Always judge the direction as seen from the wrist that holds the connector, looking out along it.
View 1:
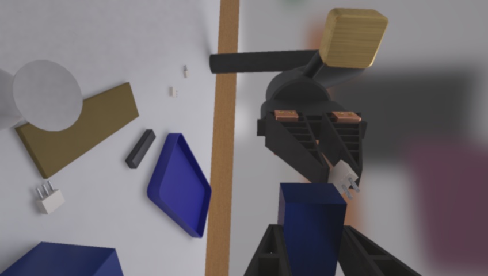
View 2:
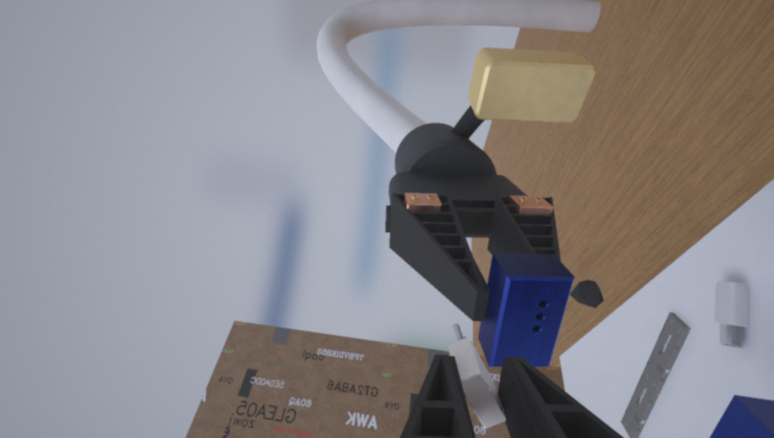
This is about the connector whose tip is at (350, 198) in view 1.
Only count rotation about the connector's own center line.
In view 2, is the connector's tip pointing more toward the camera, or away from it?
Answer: away
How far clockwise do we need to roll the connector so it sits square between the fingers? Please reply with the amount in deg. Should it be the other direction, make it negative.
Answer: +31
